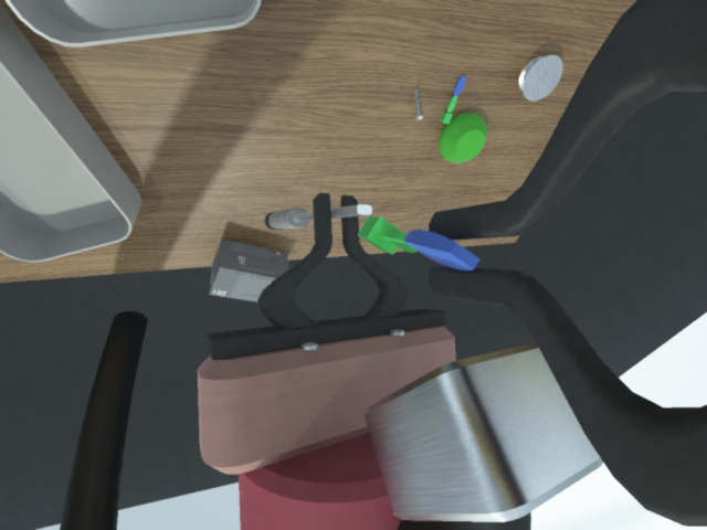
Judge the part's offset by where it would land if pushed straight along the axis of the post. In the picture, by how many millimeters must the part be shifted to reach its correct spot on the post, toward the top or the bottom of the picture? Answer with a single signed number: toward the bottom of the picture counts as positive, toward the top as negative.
-8 mm
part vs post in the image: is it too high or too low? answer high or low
low
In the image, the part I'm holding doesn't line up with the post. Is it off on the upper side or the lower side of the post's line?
lower
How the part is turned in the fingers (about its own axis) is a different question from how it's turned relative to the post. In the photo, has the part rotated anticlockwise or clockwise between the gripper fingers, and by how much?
It has rotated 31° clockwise between the fingers.
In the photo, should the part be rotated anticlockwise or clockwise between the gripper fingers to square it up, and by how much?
It should be rotated 31° anticlockwise between the fingers.
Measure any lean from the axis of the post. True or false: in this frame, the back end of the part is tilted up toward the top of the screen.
False
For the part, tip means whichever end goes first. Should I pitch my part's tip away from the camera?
No.
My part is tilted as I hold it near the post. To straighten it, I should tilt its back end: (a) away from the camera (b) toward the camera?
a
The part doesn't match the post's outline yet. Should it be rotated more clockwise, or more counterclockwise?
It should be rotated more counterclockwise.
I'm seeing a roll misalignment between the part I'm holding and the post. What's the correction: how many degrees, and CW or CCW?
30° CCW
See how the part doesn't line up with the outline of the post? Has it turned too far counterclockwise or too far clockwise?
clockwise
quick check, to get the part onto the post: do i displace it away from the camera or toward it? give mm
toward the camera, 2 mm
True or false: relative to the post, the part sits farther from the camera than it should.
True
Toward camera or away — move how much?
2 mm toward the camera.
